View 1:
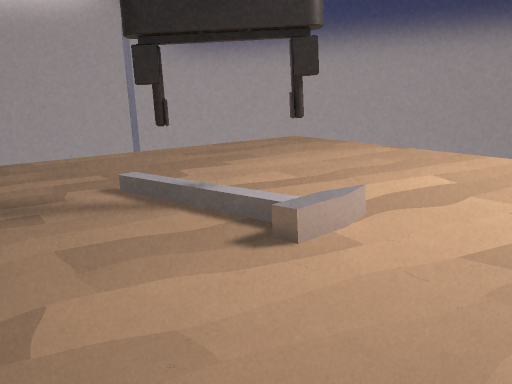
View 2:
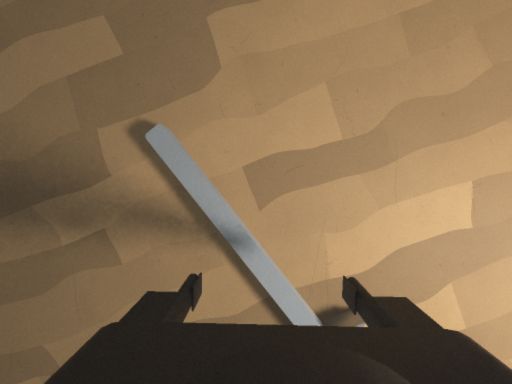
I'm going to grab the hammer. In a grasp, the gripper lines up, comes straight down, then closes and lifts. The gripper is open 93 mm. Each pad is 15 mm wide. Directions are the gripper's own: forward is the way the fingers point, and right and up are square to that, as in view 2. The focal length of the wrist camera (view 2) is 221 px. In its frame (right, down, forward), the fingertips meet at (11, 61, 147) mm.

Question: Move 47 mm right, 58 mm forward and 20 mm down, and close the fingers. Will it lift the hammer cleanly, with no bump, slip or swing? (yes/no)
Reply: no

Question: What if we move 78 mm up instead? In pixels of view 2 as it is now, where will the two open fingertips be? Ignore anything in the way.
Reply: (201, 164) and (348, 167)

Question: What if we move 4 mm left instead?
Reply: (196, 282) and (336, 285)

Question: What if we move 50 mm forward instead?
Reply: (216, 255) and (321, 257)

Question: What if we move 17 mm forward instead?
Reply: (207, 272) and (333, 274)

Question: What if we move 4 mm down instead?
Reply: (202, 289) and (342, 292)

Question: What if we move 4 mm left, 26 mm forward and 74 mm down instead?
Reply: (205, 355) and (320, 358)

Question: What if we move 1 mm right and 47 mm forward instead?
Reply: (216, 256) and (322, 259)

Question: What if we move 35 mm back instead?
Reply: (184, 316) and (368, 320)
